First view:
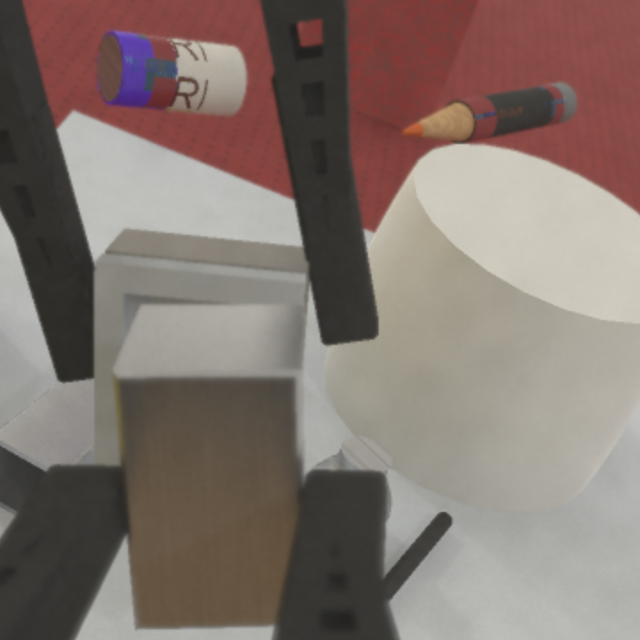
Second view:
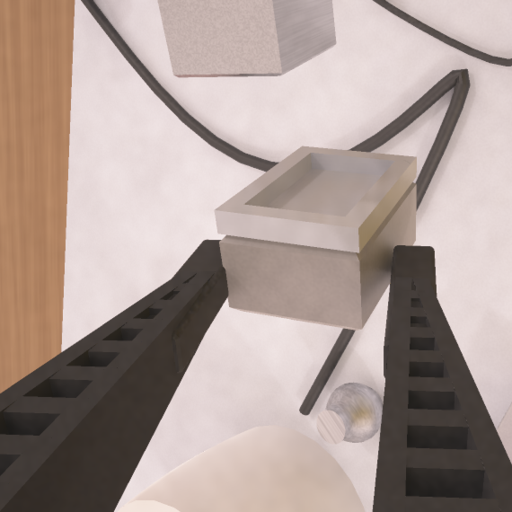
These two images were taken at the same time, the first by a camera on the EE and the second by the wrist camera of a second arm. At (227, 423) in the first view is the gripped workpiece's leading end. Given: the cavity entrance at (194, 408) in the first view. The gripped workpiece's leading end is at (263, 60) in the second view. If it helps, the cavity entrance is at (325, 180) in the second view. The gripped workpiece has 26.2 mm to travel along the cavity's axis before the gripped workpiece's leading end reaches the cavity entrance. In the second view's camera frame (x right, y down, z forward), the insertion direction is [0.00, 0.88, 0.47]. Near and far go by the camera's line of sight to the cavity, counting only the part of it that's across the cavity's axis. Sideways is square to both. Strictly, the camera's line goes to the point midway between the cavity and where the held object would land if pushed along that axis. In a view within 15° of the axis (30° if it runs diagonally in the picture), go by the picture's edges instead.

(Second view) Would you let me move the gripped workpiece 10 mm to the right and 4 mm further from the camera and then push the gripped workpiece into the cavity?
Not yet. Swing the gripped workpiece's back end 3° to the right, pivoting on its leading end. Twist it 5° clockwise, as seen from its back end. Then make that move, and guide it straight in.
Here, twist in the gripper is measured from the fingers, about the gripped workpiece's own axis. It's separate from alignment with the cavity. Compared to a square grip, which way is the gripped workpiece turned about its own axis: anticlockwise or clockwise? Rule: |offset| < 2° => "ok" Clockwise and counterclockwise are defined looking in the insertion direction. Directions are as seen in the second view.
ok
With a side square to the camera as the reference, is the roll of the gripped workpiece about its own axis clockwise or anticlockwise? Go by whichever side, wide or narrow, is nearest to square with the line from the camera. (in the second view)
Clockwise
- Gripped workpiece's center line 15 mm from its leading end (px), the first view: (220, 470)
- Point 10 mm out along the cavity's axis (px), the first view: (184, 432)
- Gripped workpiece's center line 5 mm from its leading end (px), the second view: (259, 32)
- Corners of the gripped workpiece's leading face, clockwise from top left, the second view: (178, 77), (250, 48), (333, 46), (280, 76)
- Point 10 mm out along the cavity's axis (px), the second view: (323, 135)
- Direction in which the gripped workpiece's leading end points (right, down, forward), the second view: [0.05, 0.89, 0.45]
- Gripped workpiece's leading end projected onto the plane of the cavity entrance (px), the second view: (276, 191)
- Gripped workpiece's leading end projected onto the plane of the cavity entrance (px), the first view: (248, 359)
